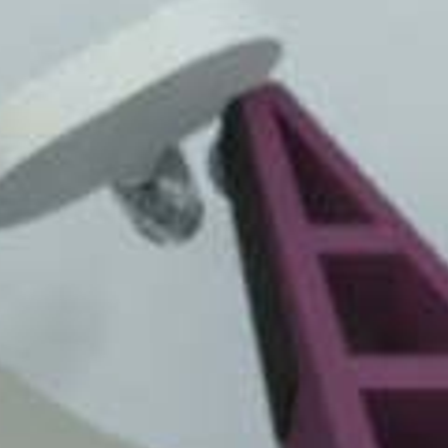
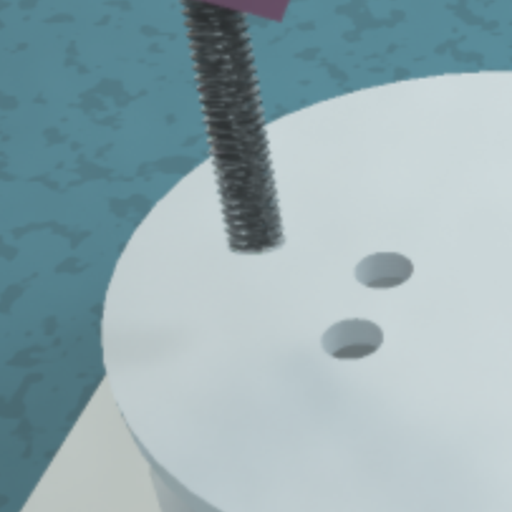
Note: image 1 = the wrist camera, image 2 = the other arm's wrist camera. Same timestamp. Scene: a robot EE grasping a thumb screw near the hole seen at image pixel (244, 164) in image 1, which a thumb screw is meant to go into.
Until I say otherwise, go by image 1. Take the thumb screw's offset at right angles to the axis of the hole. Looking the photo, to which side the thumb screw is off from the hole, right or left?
Left
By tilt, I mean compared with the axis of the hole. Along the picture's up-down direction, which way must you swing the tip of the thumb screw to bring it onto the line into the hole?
Upward
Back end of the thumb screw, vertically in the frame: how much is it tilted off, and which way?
13°, up
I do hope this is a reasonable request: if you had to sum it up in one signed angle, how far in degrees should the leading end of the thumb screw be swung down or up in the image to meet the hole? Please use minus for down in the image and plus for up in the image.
+13°
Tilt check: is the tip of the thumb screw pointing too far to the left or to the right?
right
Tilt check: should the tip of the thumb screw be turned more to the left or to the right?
left
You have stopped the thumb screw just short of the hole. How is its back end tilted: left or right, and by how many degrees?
Left, 12°
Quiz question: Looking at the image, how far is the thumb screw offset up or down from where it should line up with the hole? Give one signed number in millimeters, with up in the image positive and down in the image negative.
-4.3 mm
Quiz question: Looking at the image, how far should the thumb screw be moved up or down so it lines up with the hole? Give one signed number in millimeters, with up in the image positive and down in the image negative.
+4.3 mm
